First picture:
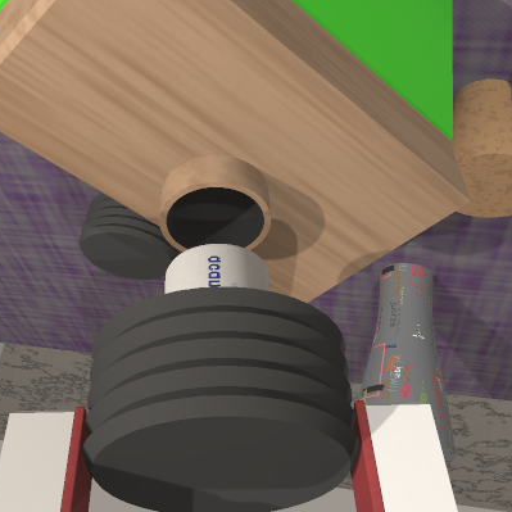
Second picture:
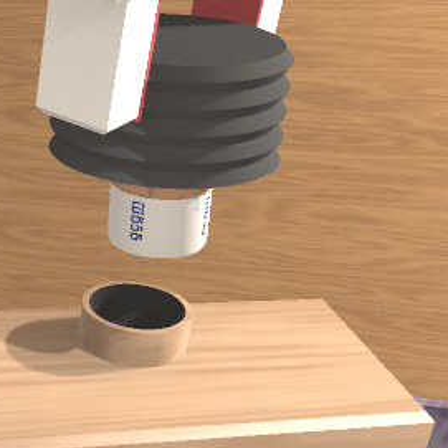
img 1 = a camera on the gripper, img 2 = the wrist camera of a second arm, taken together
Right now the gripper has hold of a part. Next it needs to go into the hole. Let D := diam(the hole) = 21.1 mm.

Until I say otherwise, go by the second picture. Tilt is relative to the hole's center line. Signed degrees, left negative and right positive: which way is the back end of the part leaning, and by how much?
-4°
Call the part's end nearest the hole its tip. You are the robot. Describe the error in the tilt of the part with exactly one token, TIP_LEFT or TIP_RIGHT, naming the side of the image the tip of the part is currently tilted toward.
TIP_RIGHT
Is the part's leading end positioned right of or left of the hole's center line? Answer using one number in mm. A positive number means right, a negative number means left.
2.0
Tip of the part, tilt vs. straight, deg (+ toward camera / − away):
2°
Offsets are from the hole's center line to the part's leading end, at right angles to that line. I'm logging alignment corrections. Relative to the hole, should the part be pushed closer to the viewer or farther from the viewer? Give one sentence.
It should be pushed farther from the viewer.
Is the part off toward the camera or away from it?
toward
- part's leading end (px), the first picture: [217, 273]
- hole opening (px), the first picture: [215, 222]
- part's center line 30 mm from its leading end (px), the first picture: [220, 417]
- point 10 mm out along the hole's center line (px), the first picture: [216, 257]
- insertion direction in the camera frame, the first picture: [-0.02, -0.70, 0.71]
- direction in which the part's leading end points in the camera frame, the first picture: [-0.02, -0.75, 0.66]
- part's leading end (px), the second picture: [156, 239]
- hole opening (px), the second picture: [137, 306]
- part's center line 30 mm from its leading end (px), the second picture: [169, 90]
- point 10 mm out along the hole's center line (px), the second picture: [143, 263]
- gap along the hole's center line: 16.1 mm
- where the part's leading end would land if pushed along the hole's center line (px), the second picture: [146, 309]
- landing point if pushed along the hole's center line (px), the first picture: [215, 215]
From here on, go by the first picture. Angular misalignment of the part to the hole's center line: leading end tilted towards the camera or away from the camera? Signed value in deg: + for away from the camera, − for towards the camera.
-4
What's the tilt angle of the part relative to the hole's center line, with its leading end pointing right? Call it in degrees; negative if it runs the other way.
0
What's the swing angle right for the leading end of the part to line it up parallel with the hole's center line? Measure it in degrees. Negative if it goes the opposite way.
0
